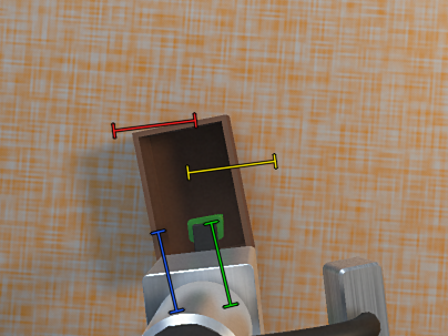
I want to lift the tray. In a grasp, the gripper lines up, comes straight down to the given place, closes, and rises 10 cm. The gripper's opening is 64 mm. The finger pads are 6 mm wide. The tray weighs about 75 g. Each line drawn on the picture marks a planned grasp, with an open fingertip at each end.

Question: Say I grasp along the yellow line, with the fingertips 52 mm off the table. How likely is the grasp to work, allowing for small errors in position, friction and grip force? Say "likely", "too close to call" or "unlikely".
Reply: unlikely
